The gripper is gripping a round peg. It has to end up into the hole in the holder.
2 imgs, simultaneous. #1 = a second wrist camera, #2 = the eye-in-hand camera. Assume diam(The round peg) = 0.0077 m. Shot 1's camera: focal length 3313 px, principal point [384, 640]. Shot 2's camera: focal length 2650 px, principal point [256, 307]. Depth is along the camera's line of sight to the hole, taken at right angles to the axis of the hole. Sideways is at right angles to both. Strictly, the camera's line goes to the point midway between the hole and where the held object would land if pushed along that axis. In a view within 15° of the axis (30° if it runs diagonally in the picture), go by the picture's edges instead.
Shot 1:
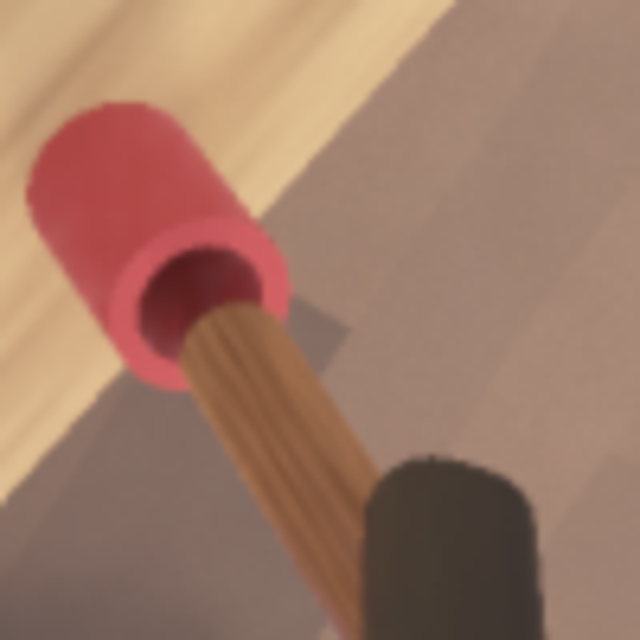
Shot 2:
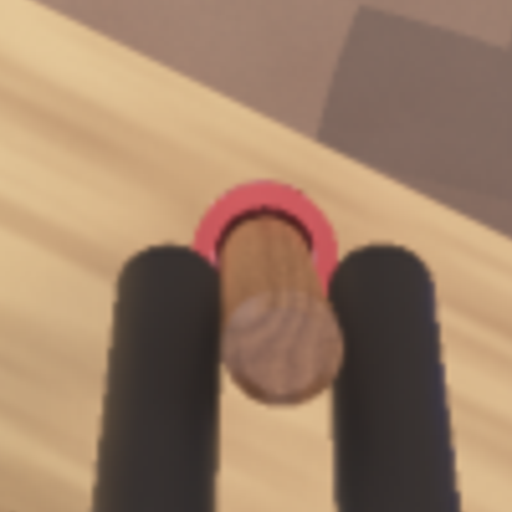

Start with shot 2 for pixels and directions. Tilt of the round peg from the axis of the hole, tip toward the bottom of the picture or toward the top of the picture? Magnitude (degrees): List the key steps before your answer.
Tip at [265, 260]
50 mm back along its center line: [277, 322]
If it were straight, that would be at [269, 295]
The difference has a component of 26.8 px toward the bottom of the picture
At about 14.38 px/mm, that's 26.8 / 14.38 = 1.9 mm
Its tail end leans asin(1.9 / 50) = 2° that way, so its tip points toward the top of the picture
Final answer: Up, 2 degrees
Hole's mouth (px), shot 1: [200, 305]
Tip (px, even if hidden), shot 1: [228, 344]
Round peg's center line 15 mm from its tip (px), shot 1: [299, 457]
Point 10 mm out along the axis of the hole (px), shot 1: [250, 375]
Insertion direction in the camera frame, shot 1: [-0.38, -0.55, 0.75]
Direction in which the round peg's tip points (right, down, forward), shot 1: [-0.34, -0.55, 0.76]
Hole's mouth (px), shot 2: [265, 257]
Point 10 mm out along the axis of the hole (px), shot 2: [265, 262]
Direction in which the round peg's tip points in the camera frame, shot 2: [-0.01, -0.10, 0.99]
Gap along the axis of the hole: 5.8 mm
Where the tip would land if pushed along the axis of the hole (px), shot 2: [264, 257]
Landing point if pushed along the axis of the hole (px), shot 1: [200, 305]

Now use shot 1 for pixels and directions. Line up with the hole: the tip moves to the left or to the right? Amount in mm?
0.0 mm
